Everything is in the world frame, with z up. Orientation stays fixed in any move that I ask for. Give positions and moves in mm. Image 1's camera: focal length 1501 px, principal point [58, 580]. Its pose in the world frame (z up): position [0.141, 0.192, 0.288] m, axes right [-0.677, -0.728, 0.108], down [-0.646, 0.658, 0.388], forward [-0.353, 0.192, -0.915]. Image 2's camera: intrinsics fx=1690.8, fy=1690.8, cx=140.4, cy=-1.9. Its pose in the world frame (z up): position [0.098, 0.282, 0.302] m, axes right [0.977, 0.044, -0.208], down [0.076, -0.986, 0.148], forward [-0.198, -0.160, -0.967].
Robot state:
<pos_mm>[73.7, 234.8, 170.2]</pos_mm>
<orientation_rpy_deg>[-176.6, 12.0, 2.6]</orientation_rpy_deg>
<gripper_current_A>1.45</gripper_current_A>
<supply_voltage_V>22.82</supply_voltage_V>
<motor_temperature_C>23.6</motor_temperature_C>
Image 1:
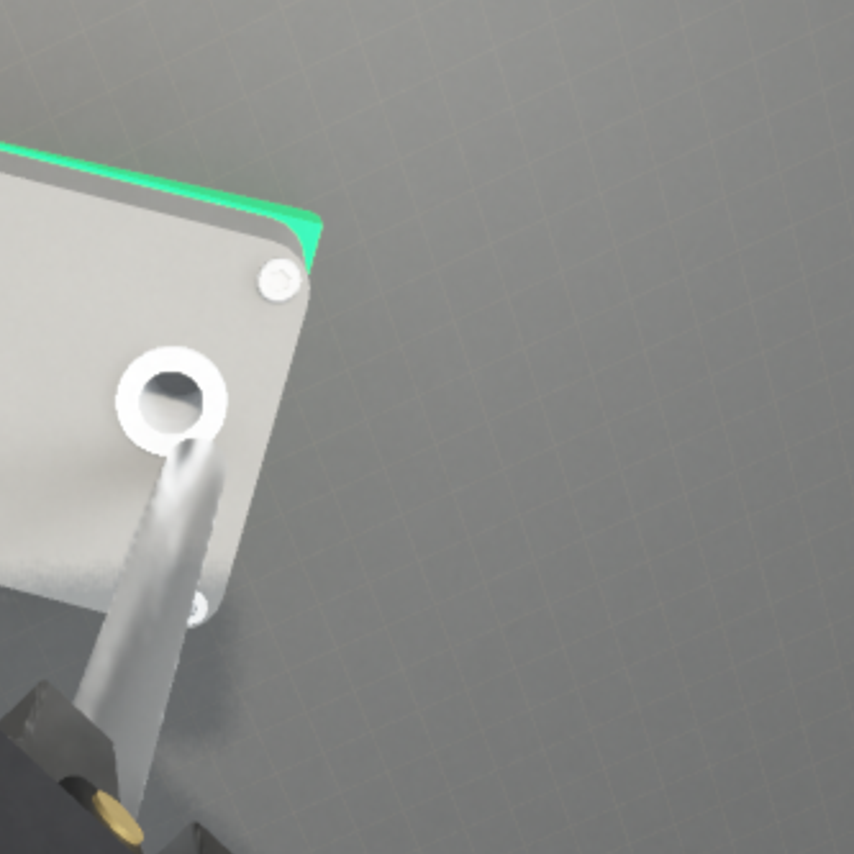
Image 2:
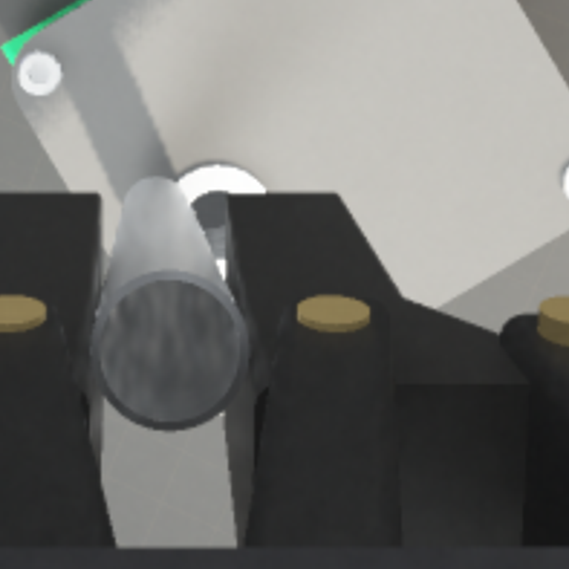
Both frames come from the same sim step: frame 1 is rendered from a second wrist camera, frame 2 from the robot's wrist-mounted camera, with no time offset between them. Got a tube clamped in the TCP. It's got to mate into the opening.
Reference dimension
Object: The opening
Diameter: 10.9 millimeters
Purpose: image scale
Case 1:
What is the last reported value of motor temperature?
23.6 C
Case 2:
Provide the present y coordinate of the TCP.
234.8
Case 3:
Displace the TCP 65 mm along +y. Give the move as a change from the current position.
[0.0, 65.0, 0.0]
